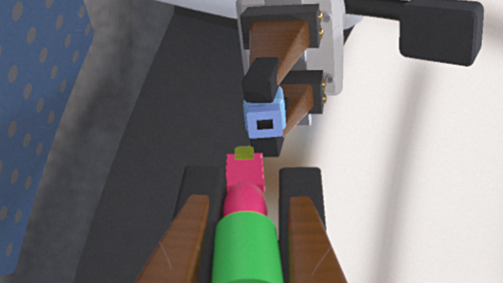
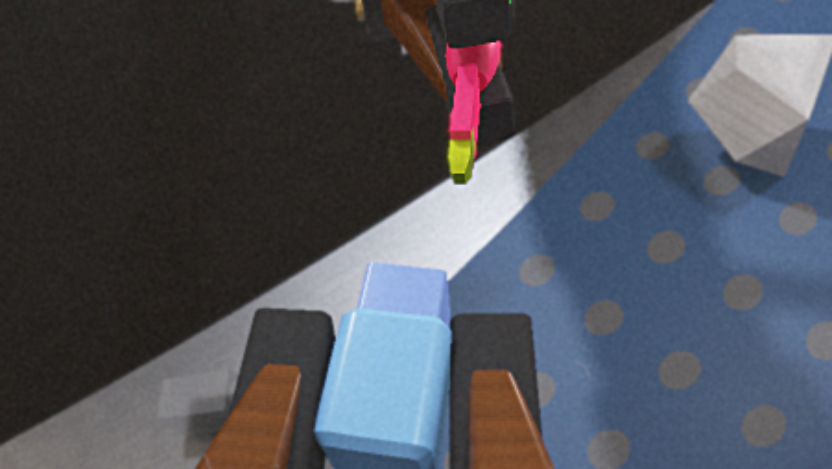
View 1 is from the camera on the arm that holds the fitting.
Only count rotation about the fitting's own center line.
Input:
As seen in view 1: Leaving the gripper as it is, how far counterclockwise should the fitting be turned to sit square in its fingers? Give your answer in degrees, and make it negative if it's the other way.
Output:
-0.1
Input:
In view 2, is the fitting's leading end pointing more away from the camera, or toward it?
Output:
toward
